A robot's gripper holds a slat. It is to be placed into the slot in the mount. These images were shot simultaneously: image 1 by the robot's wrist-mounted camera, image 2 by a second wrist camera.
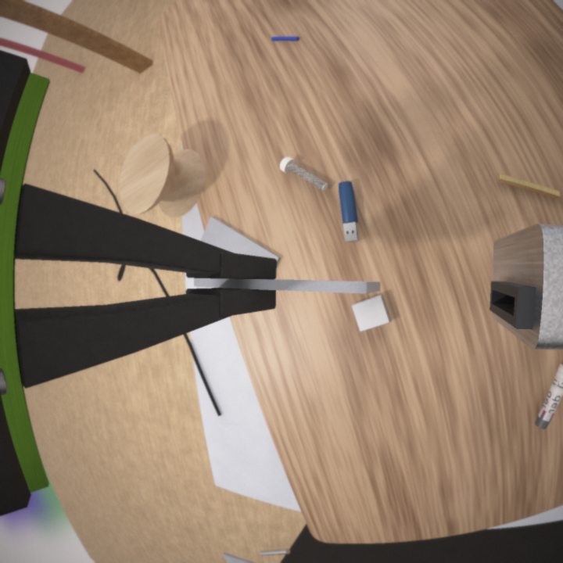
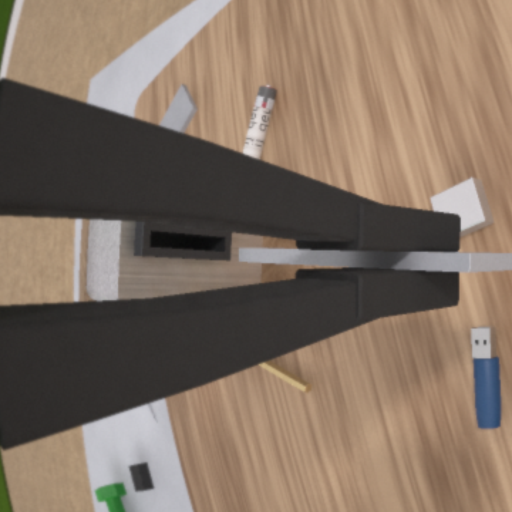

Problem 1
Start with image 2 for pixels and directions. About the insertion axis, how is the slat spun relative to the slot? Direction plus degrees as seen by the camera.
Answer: CCW 3°
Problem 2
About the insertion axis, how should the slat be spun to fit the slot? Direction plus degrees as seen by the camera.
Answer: CW 3°
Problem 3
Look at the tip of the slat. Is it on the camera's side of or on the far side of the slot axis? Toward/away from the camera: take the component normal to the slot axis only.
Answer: Far side
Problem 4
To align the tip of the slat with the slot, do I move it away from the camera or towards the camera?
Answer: Towards
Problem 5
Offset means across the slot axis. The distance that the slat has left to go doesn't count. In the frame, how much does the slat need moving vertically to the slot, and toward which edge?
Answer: 3.6 mm, toward the top edge
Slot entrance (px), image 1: (501, 301)
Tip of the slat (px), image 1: (374, 286)
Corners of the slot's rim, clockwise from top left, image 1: (492, 289), (514, 297), (513, 316), (491, 303)
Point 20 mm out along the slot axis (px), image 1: (447, 299)
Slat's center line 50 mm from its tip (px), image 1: (257, 283)
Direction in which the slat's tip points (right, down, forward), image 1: [0.89, 0.02, -0.45]
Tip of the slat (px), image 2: (279, 254)
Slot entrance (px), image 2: (189, 241)
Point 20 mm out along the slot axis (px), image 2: (220, 242)
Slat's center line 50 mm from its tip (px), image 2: (417, 259)
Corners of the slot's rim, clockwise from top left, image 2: (150, 230), (225, 237), (224, 251), (149, 247)
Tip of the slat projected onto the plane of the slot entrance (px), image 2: (196, 252)
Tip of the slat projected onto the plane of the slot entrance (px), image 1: (499, 290)
